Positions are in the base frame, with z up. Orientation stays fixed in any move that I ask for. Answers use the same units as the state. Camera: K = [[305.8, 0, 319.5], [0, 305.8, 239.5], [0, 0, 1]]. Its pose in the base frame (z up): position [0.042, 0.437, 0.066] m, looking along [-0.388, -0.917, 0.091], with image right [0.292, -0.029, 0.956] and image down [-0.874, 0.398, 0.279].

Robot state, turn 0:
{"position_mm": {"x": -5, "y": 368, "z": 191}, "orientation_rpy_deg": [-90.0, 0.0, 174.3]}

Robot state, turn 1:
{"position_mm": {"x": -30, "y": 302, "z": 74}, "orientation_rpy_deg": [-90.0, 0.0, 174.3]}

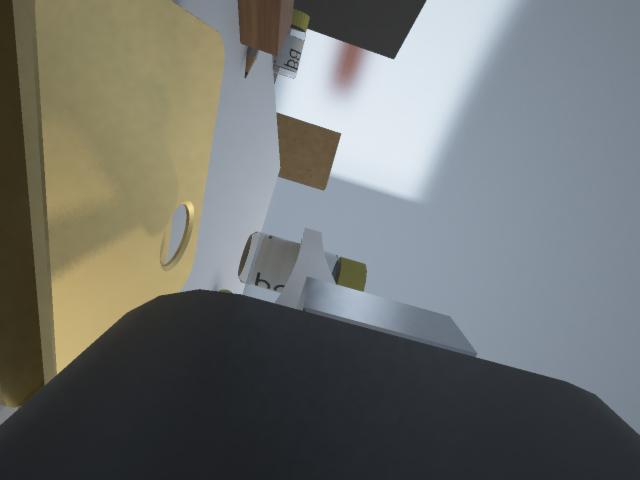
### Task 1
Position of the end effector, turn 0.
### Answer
{"x": -5, "y": 368, "z": 191}
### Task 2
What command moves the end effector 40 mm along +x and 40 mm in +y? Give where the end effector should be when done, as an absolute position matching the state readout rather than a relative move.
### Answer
{"x": 10, "y": 342, "z": 74}
